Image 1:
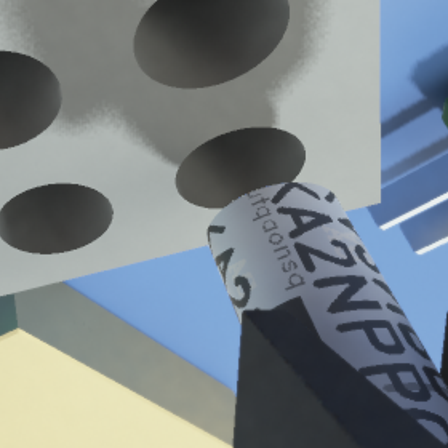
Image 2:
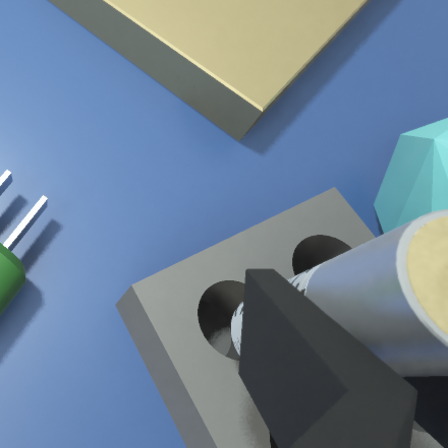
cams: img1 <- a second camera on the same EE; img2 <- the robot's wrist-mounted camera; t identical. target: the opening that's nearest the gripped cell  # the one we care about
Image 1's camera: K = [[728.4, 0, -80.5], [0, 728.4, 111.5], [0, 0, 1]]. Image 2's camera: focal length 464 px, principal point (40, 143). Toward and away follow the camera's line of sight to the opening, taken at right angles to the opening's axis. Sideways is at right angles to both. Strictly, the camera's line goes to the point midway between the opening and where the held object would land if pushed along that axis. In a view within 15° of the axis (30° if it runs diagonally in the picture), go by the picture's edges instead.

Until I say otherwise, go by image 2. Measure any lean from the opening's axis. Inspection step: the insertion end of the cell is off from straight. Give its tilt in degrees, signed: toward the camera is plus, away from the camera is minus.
-2°
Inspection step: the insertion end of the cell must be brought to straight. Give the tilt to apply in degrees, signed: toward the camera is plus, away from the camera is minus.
2°
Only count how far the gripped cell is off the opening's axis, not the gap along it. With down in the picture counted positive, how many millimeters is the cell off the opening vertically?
4.5 mm
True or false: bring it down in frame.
False
